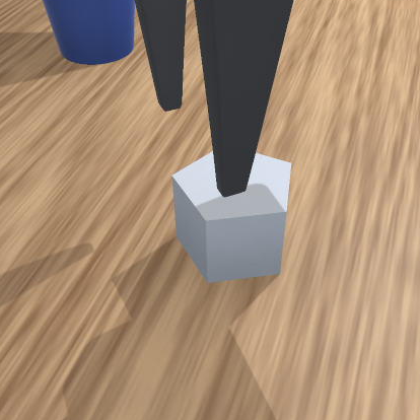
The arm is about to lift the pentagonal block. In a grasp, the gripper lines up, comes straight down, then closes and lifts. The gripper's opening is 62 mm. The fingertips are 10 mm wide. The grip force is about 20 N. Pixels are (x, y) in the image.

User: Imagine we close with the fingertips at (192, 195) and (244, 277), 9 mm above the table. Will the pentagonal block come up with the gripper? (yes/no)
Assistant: yes
